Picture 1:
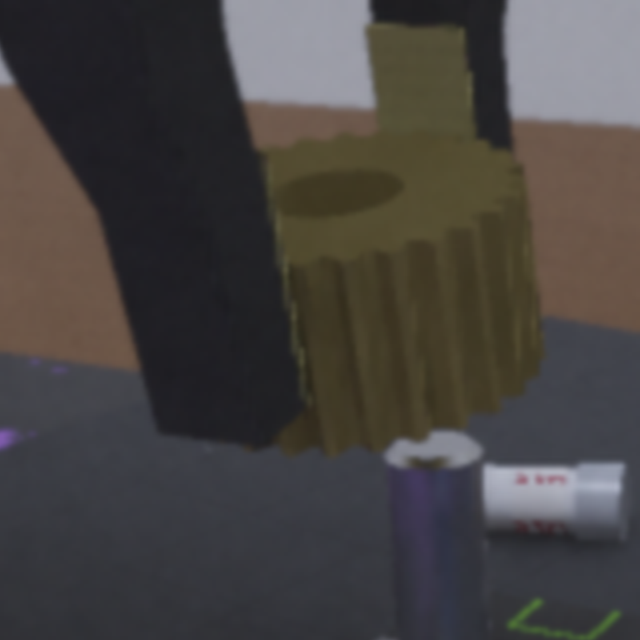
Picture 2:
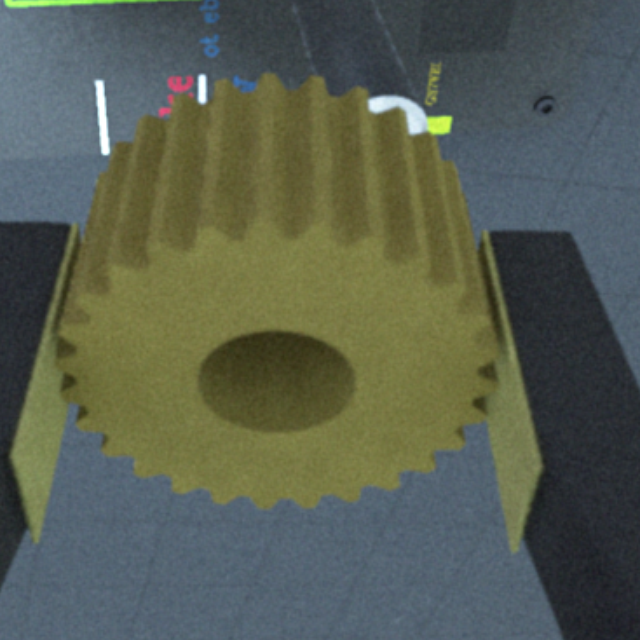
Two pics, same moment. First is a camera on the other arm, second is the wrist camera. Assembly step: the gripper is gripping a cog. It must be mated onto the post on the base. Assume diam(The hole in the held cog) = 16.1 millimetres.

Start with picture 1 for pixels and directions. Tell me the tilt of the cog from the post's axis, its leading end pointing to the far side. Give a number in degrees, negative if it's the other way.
8
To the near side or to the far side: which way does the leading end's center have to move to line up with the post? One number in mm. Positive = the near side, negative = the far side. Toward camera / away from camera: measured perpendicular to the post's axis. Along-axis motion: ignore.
-14.1
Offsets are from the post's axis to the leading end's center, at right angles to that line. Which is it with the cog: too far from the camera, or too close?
Too close to the camera, 14.1 mm.
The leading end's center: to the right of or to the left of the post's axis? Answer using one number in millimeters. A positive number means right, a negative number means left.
-8.2
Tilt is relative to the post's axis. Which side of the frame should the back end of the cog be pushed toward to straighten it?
Right
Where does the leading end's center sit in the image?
(363, 371)
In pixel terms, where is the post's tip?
(433, 444)
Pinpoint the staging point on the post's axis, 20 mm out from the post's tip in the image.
(424, 297)
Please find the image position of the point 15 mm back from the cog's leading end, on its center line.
(344, 256)
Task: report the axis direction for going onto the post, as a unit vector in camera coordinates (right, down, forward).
[0.02, 0.94, 0.35]
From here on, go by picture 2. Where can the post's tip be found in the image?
(383, 140)
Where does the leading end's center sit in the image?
(279, 226)
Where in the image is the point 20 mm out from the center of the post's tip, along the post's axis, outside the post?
(422, 244)
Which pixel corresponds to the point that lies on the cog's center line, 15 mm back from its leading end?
(277, 322)
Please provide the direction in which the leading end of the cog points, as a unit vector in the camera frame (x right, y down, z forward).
[0.01, -0.58, 0.81]
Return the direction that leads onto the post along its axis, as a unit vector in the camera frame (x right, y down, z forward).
[-0.14, -0.57, 0.81]
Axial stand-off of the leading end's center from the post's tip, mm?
14.8 mm
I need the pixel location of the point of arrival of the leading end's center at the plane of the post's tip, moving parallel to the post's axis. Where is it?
(263, 150)
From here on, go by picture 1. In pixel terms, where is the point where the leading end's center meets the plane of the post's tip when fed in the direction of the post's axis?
(371, 484)
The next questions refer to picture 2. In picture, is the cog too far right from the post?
No
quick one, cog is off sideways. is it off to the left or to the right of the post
to the left
